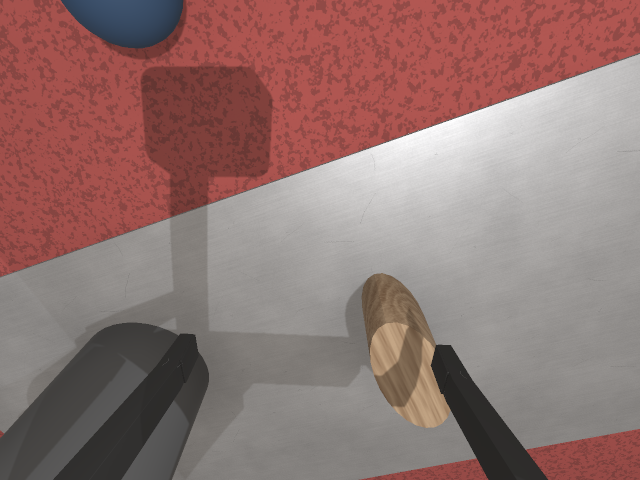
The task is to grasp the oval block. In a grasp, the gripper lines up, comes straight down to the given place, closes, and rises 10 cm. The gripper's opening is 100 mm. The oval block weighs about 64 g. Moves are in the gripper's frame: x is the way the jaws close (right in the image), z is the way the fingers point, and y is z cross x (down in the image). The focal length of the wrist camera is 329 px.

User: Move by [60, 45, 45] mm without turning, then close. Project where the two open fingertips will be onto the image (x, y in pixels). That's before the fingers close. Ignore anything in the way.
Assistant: [331, 351] and [495, 359]

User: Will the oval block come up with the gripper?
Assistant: Yes

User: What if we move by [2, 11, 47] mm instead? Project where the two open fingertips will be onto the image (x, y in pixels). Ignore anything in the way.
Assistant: [232, 299] and [407, 307]
